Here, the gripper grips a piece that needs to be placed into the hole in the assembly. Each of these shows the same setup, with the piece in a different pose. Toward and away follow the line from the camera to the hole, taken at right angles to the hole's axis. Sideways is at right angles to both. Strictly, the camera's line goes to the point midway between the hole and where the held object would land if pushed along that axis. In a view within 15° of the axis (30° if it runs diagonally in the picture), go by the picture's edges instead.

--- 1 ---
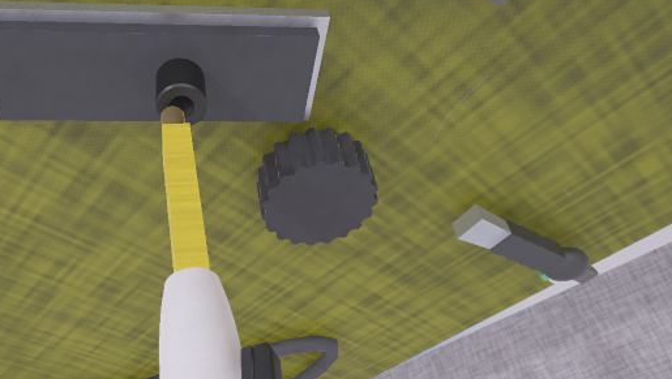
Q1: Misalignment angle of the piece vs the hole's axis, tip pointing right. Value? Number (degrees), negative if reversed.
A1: -3
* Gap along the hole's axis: 1 mm

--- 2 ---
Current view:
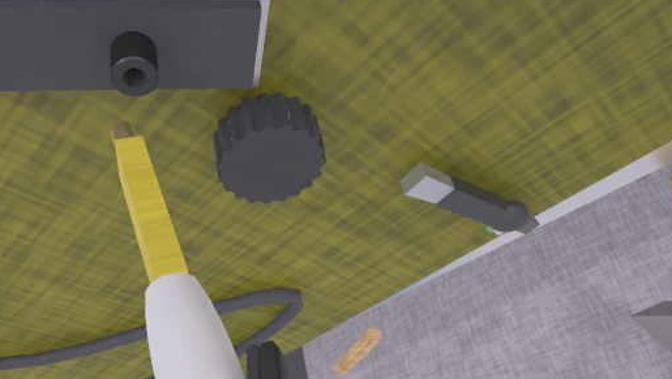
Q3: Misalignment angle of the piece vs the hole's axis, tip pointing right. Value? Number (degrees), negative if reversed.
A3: -10
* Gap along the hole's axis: 17 mm

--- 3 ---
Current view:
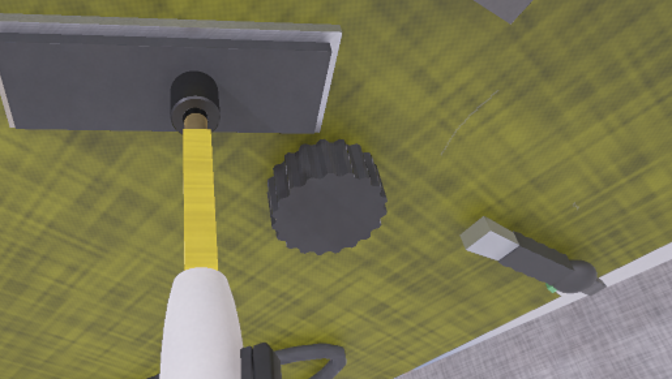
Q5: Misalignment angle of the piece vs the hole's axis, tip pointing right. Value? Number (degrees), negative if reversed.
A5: 0
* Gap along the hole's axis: 1 mm

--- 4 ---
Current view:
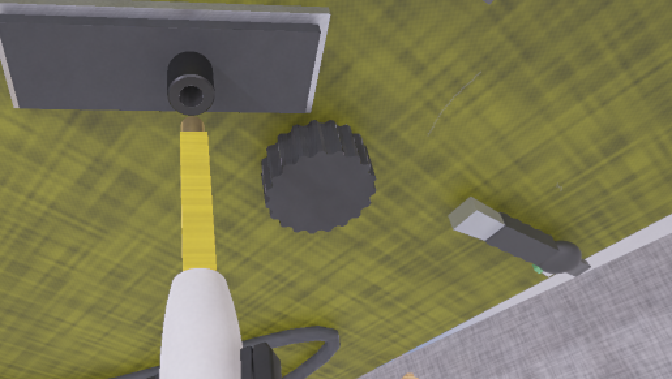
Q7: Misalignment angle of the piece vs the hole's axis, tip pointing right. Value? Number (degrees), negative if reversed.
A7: 0
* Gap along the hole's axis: 11 mm

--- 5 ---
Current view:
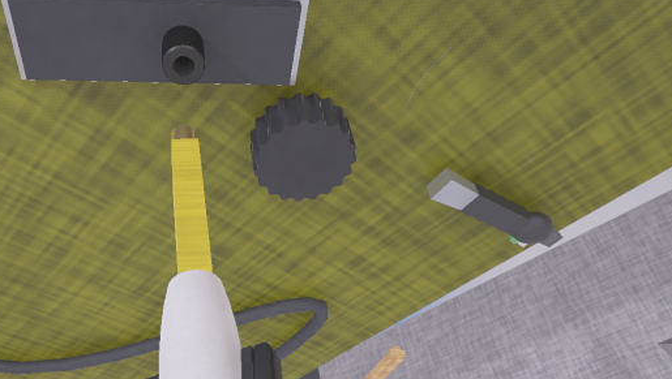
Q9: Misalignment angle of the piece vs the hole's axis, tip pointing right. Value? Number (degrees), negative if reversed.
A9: -2
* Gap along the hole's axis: 29 mm

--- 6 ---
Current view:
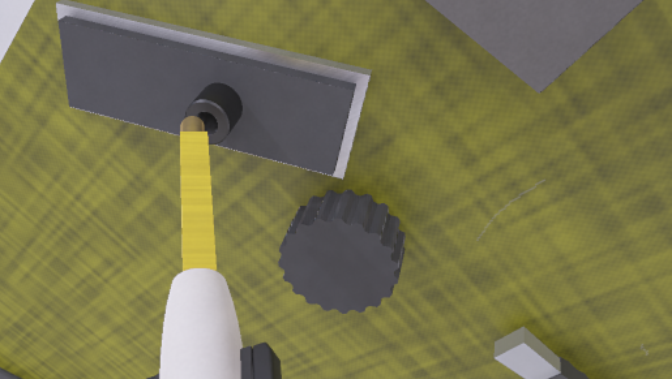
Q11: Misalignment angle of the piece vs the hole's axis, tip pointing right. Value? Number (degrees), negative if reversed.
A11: -24
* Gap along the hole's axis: 6 mm

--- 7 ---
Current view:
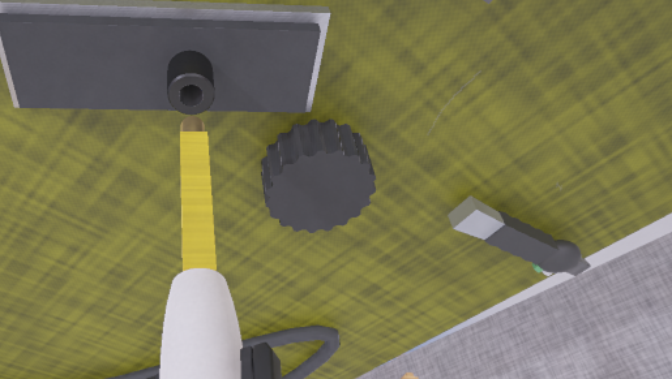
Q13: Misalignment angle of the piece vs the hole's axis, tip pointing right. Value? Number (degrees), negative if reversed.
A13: 0
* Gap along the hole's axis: 11 mm

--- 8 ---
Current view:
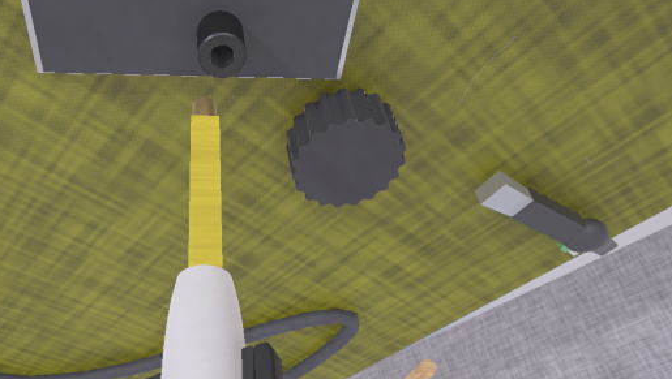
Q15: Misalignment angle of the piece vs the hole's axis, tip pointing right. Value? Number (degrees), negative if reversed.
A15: +3
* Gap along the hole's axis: 14 mm
